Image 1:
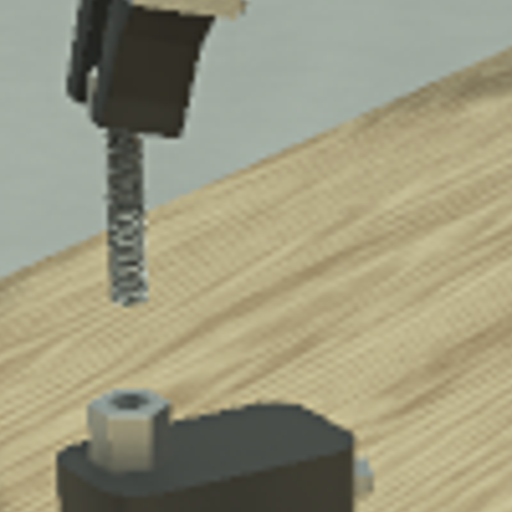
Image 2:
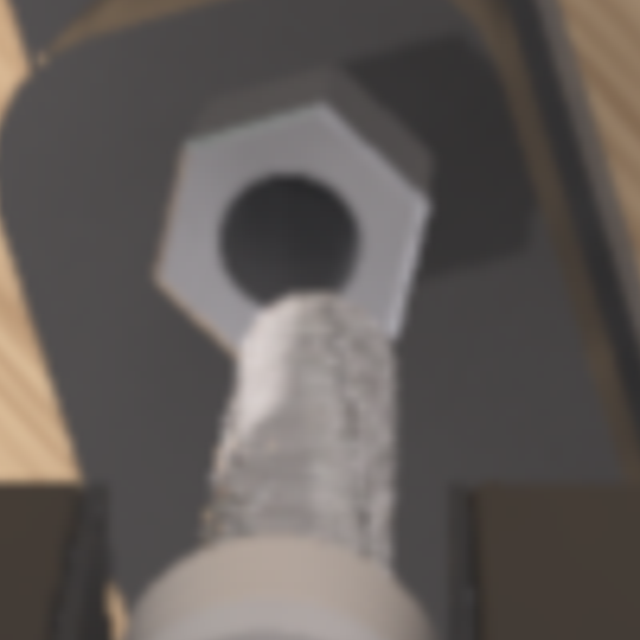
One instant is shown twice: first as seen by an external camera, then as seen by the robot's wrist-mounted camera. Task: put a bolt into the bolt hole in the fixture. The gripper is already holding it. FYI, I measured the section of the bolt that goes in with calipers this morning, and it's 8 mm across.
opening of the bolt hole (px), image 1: (129, 401)
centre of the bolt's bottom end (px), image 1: (129, 301)
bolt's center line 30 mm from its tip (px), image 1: (123, 153)
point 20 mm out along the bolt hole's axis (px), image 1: (127, 306)
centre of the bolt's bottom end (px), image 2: (317, 366)
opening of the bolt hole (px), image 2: (289, 242)
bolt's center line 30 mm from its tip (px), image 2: (290, 596)
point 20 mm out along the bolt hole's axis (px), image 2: (257, 346)
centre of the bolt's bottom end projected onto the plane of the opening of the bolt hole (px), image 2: (342, 260)
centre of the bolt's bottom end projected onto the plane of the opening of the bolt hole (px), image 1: (131, 396)

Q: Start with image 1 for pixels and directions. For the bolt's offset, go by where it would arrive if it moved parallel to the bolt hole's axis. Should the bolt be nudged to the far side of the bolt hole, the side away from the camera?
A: No

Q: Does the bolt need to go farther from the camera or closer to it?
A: Closer to the camera, by 3.2 mm.

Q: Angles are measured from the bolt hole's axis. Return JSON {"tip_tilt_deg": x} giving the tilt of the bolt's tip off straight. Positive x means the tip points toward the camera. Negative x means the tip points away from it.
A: {"tip_tilt_deg": 2}

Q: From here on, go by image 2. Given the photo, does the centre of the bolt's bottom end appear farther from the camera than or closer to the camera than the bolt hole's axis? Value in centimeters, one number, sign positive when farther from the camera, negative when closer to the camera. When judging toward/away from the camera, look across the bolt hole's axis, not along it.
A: 0.02
